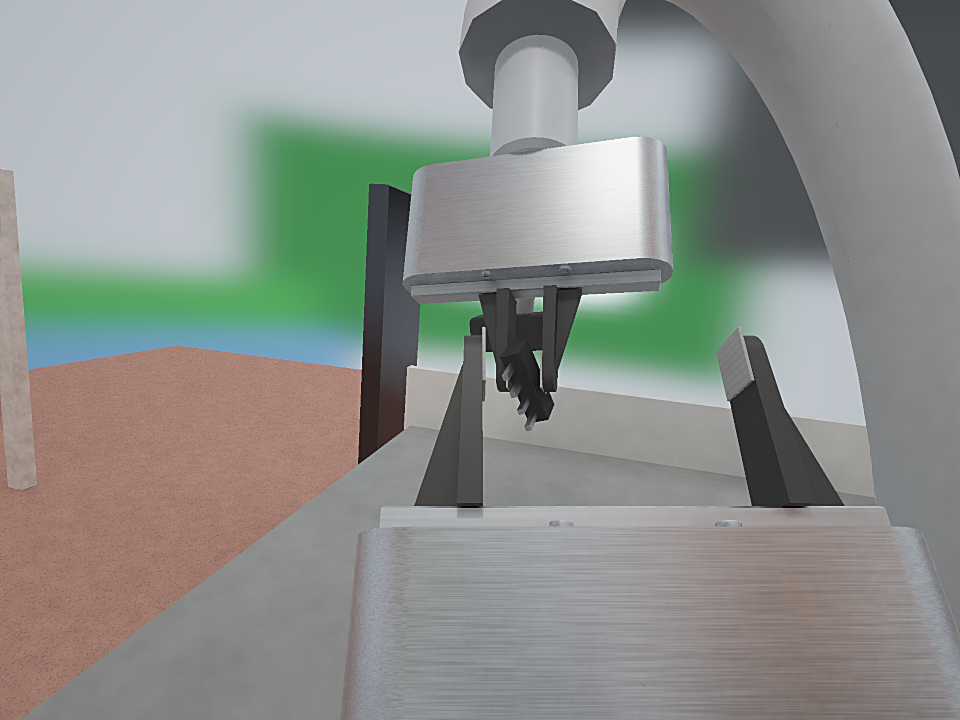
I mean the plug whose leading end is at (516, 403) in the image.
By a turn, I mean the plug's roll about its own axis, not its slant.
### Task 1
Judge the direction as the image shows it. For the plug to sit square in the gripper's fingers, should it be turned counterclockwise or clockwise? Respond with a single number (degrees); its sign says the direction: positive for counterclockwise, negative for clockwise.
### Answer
-15.8

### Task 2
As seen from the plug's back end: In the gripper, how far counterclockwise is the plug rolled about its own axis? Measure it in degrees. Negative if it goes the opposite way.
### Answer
-15.8

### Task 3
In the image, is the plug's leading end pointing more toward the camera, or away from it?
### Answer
toward
